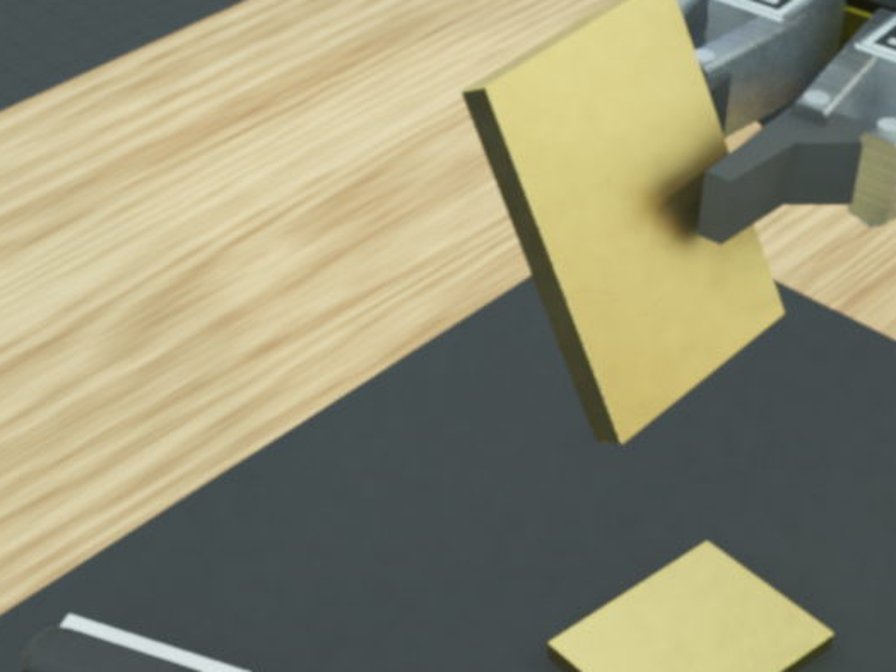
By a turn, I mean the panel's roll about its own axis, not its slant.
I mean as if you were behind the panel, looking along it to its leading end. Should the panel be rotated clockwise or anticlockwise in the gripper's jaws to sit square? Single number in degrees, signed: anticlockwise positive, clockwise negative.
29
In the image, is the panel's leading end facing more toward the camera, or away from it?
toward
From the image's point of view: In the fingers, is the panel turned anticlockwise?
yes
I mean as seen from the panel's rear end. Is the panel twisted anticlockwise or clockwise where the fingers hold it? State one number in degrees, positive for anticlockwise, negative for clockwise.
-29
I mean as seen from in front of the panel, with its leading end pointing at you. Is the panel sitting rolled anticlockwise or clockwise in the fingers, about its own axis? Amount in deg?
29° anticlockwise
